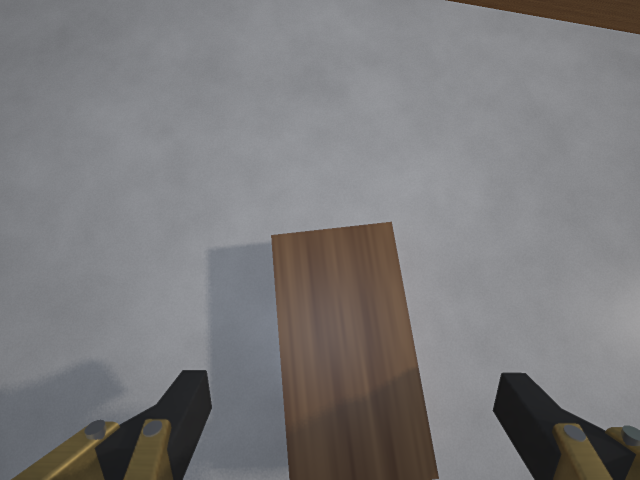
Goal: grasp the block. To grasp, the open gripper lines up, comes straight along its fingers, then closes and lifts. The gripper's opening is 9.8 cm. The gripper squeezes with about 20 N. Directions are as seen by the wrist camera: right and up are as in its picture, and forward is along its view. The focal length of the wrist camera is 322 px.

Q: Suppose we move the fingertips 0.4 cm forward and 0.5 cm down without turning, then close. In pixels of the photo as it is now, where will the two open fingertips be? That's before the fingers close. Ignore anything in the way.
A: [213, 399] and [491, 402]

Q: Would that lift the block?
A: No
